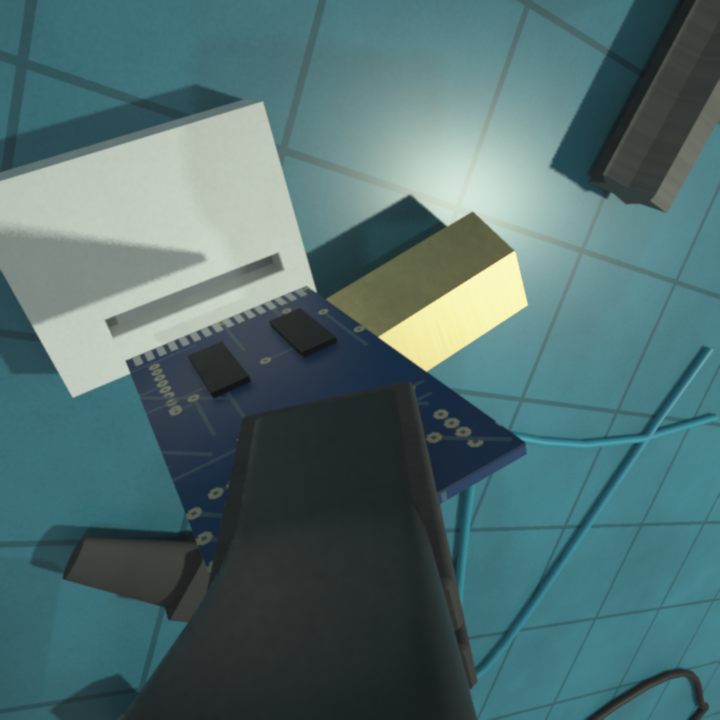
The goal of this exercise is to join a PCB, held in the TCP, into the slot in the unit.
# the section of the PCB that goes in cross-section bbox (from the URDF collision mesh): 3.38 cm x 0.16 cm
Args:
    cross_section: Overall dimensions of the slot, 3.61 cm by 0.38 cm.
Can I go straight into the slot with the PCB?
Yes. It's lined up and straight, so slide it straight in.

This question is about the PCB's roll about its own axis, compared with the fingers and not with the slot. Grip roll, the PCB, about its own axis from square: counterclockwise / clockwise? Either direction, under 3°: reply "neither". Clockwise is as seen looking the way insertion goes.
neither

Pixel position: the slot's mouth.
(198, 293)

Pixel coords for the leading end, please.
(221, 324)

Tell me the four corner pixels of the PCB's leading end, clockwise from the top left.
(124, 360), (306, 285), (308, 293), (128, 368)

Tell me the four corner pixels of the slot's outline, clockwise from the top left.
(104, 320), (278, 253), (283, 270), (112, 337)

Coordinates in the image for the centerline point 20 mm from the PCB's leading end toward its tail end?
(258, 368)

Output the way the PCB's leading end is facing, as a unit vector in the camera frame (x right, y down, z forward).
[-0.46, -0.37, 0.81]

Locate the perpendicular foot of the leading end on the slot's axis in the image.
(221, 322)

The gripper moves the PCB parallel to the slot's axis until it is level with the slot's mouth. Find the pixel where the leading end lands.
(197, 296)

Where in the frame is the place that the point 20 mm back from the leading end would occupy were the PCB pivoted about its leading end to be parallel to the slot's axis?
(257, 369)
